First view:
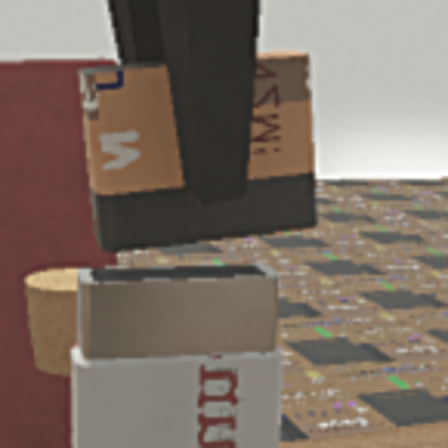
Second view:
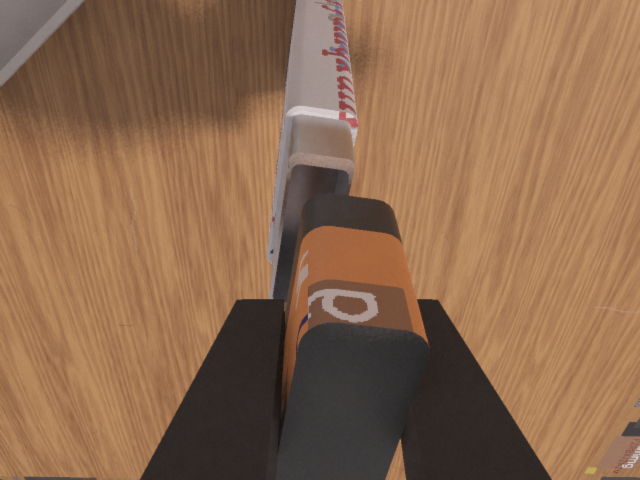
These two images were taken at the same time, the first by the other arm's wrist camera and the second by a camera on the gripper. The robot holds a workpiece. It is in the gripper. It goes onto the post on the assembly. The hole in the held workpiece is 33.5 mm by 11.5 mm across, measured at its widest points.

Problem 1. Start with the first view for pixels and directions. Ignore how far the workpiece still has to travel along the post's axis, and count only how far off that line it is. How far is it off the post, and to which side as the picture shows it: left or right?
4.5 mm to the right
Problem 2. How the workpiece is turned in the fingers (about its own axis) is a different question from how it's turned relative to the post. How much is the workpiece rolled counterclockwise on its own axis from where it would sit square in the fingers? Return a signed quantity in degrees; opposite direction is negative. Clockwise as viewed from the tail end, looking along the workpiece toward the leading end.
-9
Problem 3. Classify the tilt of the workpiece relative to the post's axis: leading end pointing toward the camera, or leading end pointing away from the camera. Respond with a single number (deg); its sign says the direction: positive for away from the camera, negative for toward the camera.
+1
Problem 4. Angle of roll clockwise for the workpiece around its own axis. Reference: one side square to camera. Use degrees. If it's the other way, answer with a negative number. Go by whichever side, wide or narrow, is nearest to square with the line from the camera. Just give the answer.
-11
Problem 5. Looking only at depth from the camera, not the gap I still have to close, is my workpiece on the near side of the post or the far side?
It's on the far side.
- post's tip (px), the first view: [177, 272]
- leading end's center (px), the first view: [206, 232]
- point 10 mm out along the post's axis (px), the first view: [178, 211]
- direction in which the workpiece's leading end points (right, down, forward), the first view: [0.07, 0.94, 0.35]
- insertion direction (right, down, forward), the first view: [-0.02, 0.95, 0.33]
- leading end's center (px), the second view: [331, 293]
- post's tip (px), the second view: [307, 241]
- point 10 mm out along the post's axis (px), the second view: [306, 283]
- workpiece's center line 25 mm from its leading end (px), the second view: [338, 419]
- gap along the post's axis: 5.4 mm
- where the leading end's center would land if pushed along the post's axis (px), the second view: [331, 271]
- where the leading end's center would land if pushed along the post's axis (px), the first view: [205, 264]
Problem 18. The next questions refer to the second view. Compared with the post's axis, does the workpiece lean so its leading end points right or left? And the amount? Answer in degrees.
left, 1°
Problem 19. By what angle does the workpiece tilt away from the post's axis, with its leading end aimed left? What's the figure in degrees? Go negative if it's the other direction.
+1
